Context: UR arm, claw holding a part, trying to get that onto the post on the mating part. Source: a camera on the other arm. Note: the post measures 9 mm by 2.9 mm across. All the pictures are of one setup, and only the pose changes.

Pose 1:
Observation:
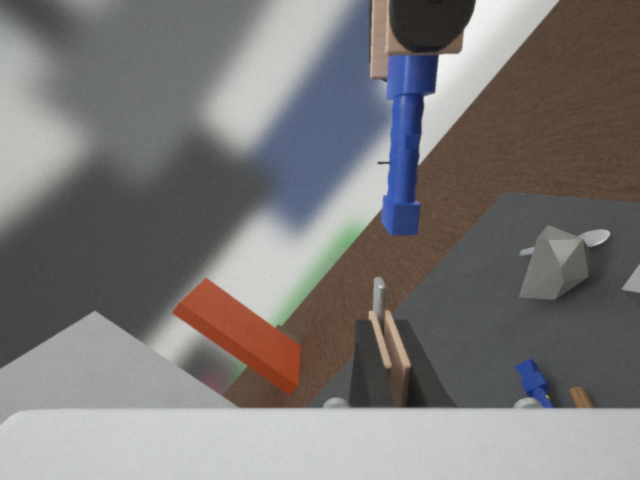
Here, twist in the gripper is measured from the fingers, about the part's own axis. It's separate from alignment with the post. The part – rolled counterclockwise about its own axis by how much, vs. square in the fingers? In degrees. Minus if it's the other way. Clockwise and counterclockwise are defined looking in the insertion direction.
1.7
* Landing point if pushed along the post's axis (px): [395, 281]

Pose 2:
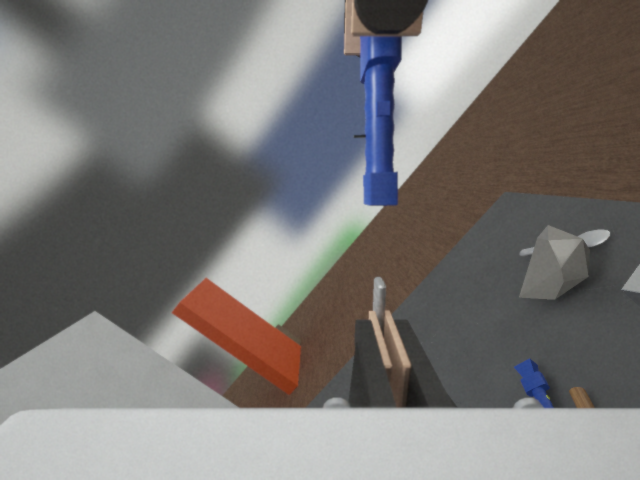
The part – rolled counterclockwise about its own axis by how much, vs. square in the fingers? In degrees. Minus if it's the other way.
0.2
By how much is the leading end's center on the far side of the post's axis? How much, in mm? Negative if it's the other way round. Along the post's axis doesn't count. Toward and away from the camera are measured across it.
-2
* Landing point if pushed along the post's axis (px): [376, 282]

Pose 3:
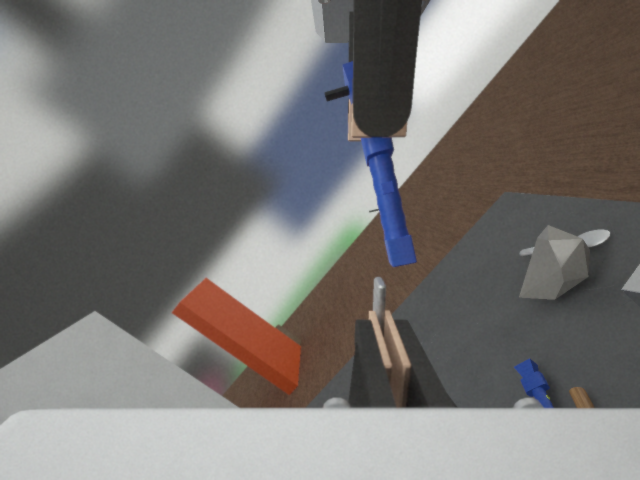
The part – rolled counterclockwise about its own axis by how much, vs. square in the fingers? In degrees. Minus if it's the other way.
-2.1
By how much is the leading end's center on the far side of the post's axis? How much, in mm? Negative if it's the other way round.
10
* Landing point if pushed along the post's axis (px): [401, 272]
